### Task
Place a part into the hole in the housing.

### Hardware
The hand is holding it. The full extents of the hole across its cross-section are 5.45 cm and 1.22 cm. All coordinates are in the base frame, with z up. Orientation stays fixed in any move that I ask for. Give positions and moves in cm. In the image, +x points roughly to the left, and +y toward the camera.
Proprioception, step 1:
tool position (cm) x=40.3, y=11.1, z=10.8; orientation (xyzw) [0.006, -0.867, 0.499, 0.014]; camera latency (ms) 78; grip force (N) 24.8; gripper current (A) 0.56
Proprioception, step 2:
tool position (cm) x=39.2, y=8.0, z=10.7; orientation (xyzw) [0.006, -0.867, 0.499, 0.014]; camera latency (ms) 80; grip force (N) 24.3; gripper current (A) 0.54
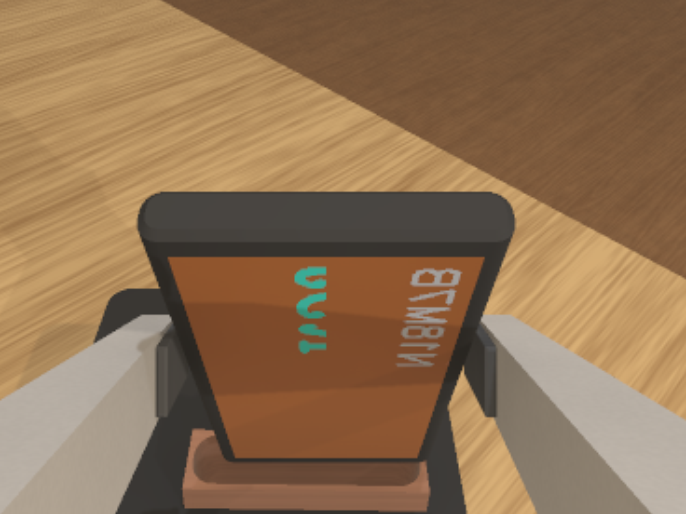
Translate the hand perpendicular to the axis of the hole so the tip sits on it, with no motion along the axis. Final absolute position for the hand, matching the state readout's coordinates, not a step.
x=39.7, y=8.2, z=10.7
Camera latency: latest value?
80 ms
